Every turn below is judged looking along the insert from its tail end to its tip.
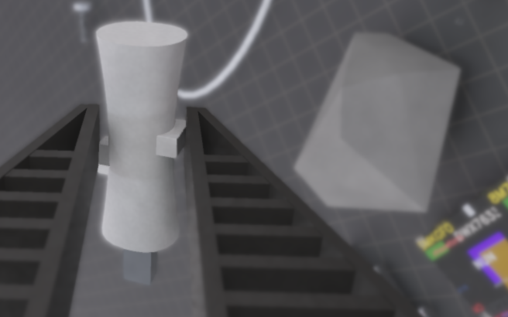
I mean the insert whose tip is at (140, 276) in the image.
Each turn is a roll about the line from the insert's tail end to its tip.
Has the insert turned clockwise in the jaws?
Yes
